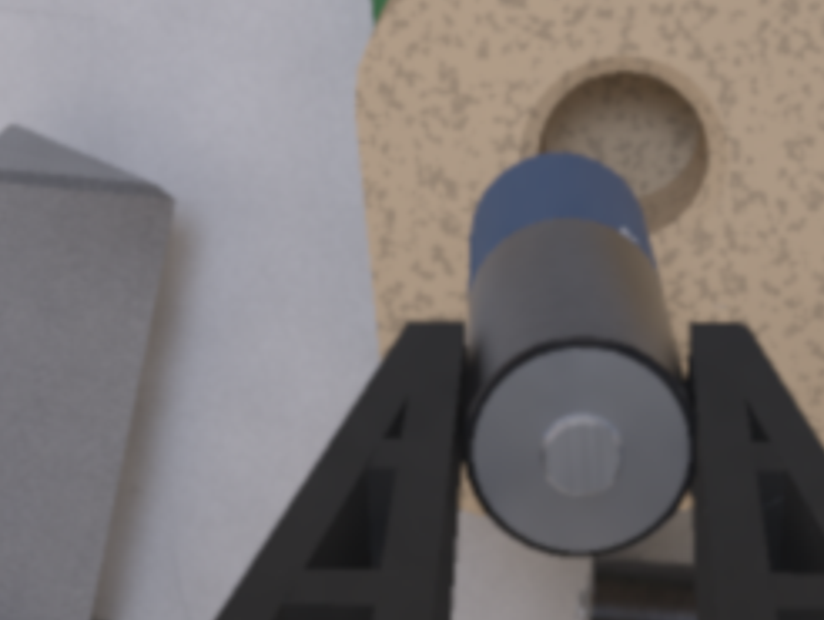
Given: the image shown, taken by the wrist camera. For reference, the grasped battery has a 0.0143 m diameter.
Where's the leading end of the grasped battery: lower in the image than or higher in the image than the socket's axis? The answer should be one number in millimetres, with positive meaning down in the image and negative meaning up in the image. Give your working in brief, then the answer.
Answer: Tip at [558, 237], socket at [623, 159]
Gap along the axis ≈ 30.5 mm
Pushed straight in, it lands at [561, 154]
Its miss has a component of 4.4 px up in the image
Scale that way ≈ 10.52 px/mm
Offset = 4.4 / 10.52 = 0.4 mm
Answer: -0.4
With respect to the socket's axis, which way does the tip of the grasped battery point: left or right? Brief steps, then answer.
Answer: Tip at [558, 237]
50 mm back along its center line: [581, 451]
If it were straight, that would be at [549, 449]
The difference has a component of 31.6 px right
At about 16.69 px/mm, that's 31.6 / 16.69 = 1.9 mm
Its tail end leans asin(1.9 / 50) = 2° that way, so its tip points left
Answer: Left
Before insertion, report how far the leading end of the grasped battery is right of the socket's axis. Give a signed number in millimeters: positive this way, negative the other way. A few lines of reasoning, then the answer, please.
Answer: Tip at [558, 237], socket at [623, 159]
Gap along the axis ≈ 30.5 mm
Pushed straight in, it lands at [561, 154]
Its miss has a component of 62.1 px left
Scale that way ≈ 10.73 px/mm
Offset = 62.1 / 10.73 = 5.8 mm
Answer: -5.8
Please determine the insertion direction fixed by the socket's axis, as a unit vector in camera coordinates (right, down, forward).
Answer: [0.02, -0.31, 0.95]
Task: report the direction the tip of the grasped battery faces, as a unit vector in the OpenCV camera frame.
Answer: [-0.02, -0.32, 0.95]
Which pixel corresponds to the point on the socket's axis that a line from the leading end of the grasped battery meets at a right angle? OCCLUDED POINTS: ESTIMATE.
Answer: [629, 243]
